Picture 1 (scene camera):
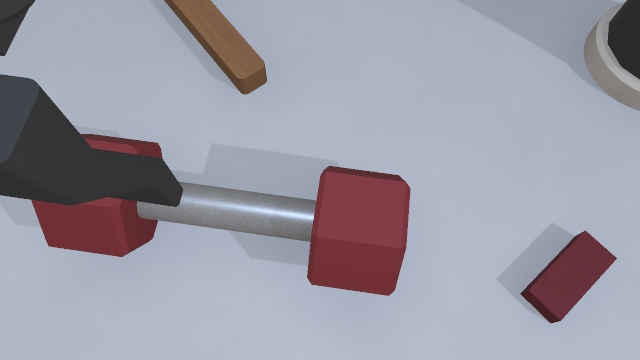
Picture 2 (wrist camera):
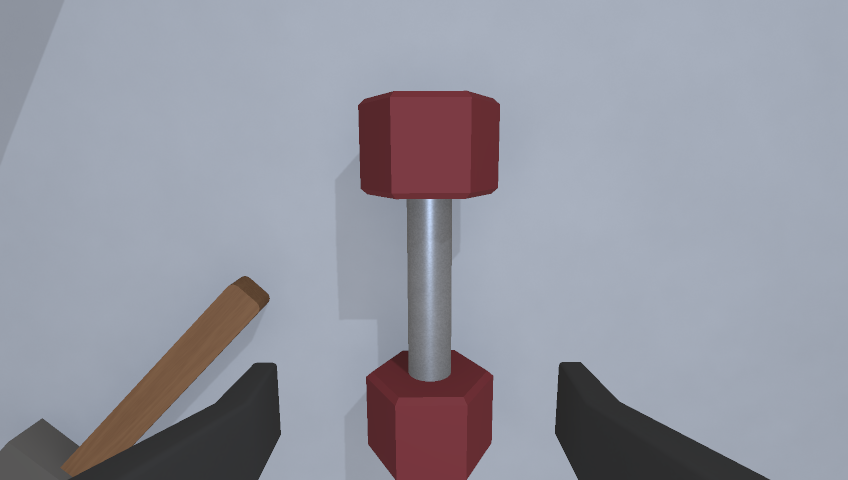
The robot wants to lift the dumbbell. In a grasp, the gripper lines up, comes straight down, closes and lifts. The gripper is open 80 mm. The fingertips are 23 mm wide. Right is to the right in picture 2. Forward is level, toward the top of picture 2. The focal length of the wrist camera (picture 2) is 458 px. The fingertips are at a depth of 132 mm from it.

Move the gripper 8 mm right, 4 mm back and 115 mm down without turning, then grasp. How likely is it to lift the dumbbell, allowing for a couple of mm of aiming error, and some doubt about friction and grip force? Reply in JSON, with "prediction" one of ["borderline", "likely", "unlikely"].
{"prediction": "unlikely"}
